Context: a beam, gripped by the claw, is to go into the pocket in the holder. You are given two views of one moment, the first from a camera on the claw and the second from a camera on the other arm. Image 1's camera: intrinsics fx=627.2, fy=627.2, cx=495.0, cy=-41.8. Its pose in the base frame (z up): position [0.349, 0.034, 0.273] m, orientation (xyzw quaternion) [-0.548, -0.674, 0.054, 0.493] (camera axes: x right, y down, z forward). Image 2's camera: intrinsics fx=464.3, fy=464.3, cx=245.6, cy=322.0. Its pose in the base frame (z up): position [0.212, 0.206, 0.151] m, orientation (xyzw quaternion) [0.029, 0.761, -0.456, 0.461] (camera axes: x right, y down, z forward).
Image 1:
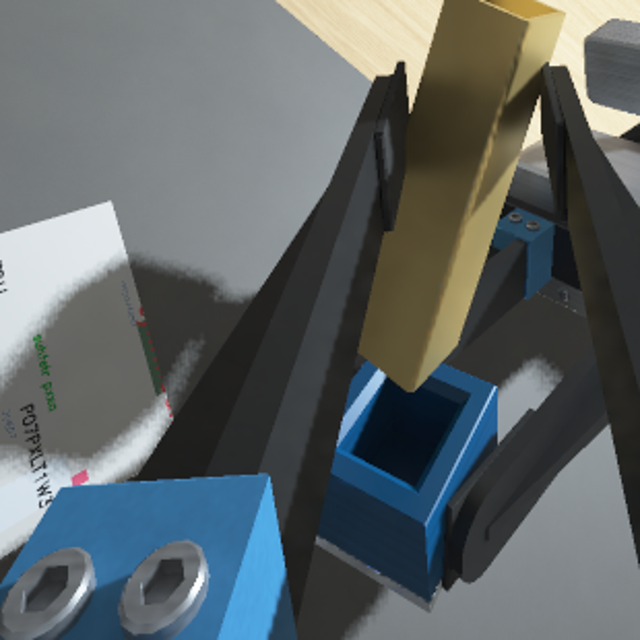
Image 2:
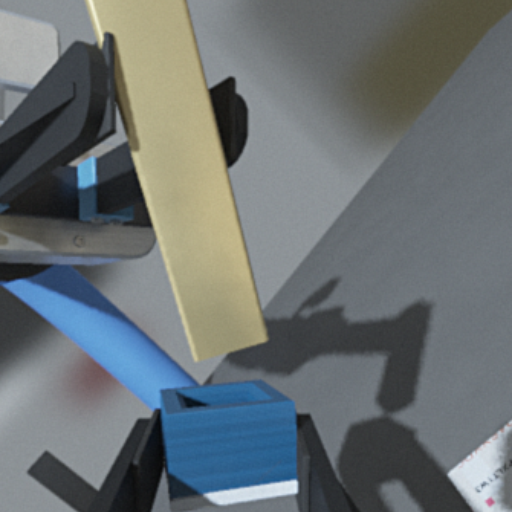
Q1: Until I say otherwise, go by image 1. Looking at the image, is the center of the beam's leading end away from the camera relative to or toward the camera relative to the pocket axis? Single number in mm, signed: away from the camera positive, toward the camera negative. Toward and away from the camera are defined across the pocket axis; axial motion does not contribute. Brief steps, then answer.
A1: Image 1: tip at (402, 340), pocket at (400, 418)
Image 2: tip at (227, 339), pocket at (220, 394)
Let g be the gap along the axis, d the offset away from image 1's camera, and s the offset to the right in image 1
s ≈ 1.6 mm
In image 1 it looks 14.4 mm out along the axis: 0.64 g + 0.77 d - 0.01 s = 14.4
In image 2 it looks 14.8 mm out along the axis: 0.98 g - 0.15 d - 0.15 s = 14.8
Solving: g = 16.2 mm, d = 5.3 mm
Answer: 5.3
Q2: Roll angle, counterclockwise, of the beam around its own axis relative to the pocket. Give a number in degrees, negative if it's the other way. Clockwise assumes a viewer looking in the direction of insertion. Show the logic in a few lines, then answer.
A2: Across its tip, its midline runs from (370, 315) to (437, 367)
Matched to the pocket, that would run from (367, 317) to (438, 365)
So it's rolled about 5° clockwise
Answer: -5
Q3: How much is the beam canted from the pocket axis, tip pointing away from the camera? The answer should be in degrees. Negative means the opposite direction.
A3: -1
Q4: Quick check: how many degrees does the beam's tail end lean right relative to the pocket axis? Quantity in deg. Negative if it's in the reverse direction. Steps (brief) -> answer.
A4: Tip at (402, 340)
50 mm back along its center line: (462, 147)
If it were straight, that would be at (390, 149)
The difference has a component of 73.2 px right
At about 4.69 px/mm, that's 73.2 / 4.69 = 15.6 mm
Its tail end leans asin(15.6 / 50) = 18° that way, so its tip points left
Answer: 18
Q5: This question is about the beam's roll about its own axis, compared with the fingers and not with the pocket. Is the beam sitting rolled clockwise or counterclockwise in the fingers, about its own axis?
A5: clockwise
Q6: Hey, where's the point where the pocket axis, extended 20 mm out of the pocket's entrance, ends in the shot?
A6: (395, 348)
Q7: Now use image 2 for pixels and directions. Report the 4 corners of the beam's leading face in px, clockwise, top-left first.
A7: (189, 338), (254, 319), (270, 340), (194, 362)
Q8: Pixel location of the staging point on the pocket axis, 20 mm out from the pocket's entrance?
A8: (216, 324)
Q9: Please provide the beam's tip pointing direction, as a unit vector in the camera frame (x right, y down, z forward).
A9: [0.24, 0.92, 0.31]
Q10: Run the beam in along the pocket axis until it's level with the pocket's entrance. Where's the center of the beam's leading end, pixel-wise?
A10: (230, 397)
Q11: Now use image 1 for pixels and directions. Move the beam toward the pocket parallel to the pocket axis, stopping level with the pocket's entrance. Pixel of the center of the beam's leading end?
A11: (406, 395)
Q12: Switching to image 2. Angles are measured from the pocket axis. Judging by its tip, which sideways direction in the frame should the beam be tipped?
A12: Left
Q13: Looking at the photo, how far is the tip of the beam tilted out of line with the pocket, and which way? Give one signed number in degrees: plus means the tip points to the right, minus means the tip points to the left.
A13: 11°
